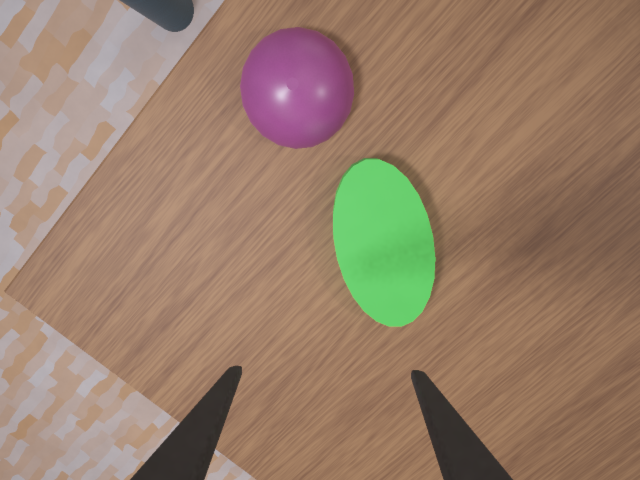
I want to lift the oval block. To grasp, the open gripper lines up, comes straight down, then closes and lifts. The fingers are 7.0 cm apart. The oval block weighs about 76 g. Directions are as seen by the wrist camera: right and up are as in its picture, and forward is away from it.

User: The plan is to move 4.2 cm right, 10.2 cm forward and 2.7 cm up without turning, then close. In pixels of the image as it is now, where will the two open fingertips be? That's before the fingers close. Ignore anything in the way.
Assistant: (334, 280) and (438, 282)

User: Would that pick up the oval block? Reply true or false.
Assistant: true

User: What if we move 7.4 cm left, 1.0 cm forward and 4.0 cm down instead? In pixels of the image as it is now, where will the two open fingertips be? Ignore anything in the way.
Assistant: (78, 453) and (236, 458)

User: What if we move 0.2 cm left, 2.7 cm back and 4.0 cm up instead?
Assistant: (220, 280) and (422, 284)
